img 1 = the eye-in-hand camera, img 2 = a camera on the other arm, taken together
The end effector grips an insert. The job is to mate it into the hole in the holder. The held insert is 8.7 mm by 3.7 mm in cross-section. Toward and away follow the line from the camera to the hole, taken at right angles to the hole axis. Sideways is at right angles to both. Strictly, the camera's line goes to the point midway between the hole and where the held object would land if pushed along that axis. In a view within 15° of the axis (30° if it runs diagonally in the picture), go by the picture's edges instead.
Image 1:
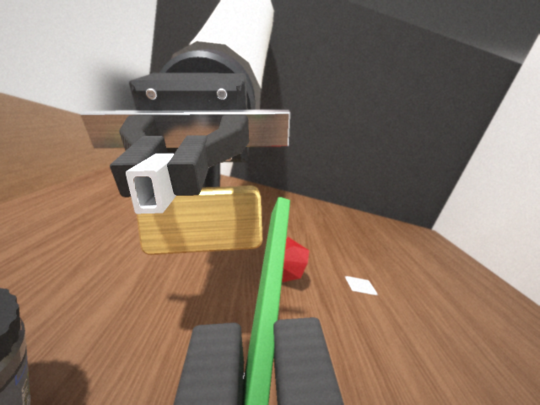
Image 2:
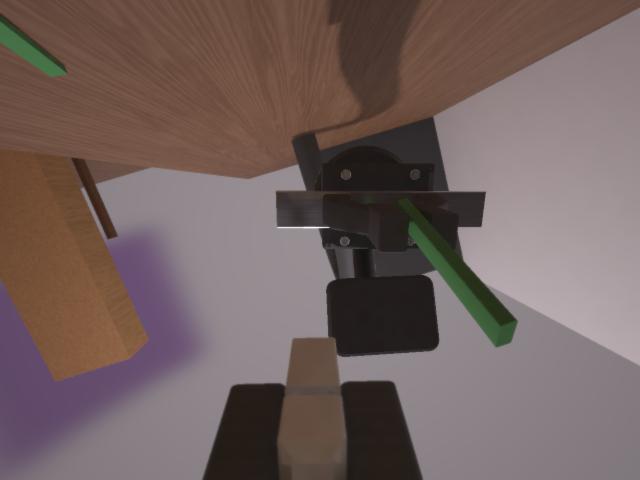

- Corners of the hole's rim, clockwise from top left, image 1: [133, 176], [150, 176], [156, 207], [140, 208]
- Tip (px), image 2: [506, 334]
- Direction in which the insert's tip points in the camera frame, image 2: [0.21, 0.59, -0.78]
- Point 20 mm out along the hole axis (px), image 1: [109, 225]
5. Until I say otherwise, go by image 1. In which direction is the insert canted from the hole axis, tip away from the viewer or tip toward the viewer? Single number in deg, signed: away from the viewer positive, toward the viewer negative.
-26
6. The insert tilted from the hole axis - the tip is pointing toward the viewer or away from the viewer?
Toward
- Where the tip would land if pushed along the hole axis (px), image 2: [513, 340]
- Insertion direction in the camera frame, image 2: [0.02, 0.22, -0.97]
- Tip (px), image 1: [280, 207]
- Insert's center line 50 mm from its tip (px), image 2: [403, 210]
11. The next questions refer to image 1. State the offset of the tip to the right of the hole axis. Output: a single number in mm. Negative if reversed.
38.6
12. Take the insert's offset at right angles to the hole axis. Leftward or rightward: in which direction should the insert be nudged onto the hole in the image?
Leftward
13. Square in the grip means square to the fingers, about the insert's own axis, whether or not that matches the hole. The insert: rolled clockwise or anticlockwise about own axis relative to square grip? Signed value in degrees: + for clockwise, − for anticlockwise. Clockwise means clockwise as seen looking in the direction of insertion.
14
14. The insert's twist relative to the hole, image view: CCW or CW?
CW
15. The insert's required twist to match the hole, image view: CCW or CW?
CCW
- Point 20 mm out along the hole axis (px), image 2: [314, 318]
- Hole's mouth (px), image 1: [145, 192]
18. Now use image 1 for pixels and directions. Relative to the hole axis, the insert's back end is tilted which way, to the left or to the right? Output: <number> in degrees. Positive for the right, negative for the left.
-1
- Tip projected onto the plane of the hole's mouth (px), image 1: [279, 204]
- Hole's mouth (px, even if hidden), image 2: [314, 367]
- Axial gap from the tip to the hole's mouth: 2.1 mm
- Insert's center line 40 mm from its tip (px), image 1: [259, 358]
